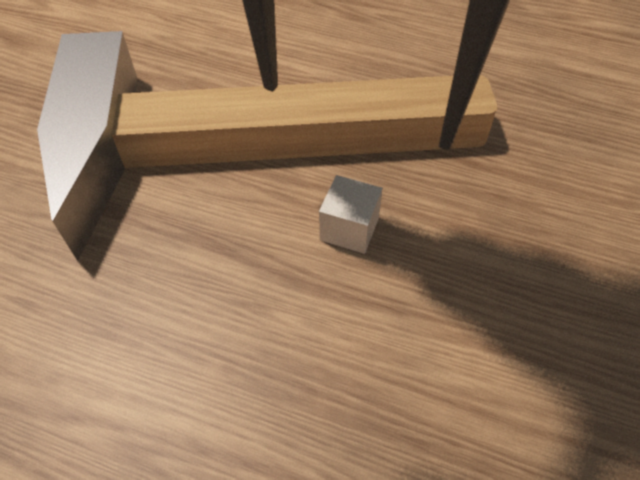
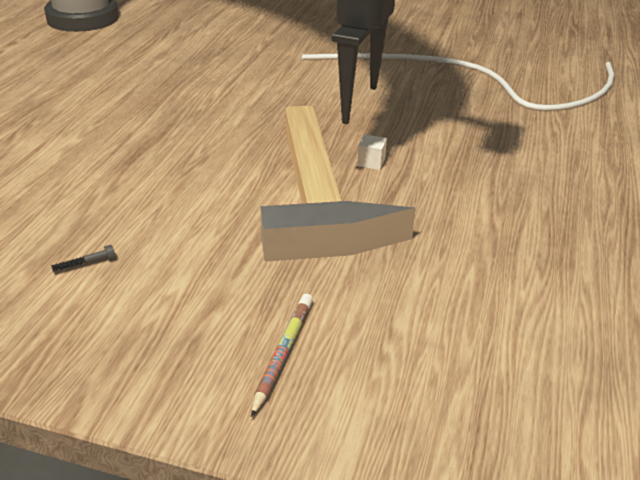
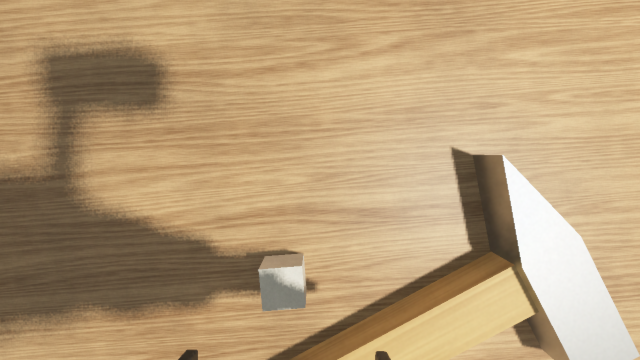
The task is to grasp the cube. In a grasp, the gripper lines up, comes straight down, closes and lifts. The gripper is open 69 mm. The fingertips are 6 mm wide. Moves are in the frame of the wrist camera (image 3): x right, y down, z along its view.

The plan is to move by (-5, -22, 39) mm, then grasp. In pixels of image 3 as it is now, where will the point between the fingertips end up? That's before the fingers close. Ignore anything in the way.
(283, 271)

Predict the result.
It's held firmly, and lifts cleanly.

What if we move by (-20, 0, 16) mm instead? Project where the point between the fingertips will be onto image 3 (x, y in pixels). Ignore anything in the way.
(244, 337)
